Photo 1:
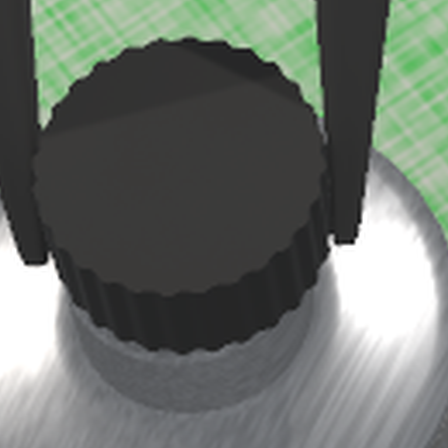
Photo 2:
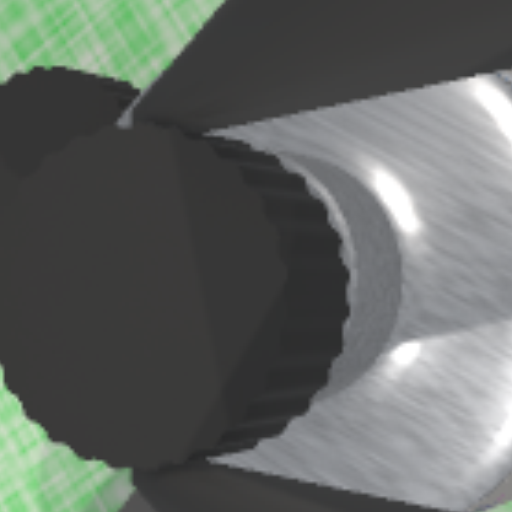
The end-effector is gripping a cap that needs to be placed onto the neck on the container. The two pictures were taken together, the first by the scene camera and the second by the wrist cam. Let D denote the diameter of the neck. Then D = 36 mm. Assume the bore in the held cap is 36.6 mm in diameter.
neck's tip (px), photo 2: [226, 279]
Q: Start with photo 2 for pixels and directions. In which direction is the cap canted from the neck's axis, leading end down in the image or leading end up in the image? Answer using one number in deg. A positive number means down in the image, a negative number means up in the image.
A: 0
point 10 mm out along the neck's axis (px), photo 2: [192, 278]
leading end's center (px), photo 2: [199, 296]
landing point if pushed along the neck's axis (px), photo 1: [198, 249]
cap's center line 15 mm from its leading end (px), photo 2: [143, 296]
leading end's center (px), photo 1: [192, 224]
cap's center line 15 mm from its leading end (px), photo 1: [181, 176]
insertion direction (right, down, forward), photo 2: [0.52, 0.00, 0.86]
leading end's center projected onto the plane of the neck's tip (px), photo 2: [226, 296]
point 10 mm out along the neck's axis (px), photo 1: [174, 218]
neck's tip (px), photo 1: [182, 250]
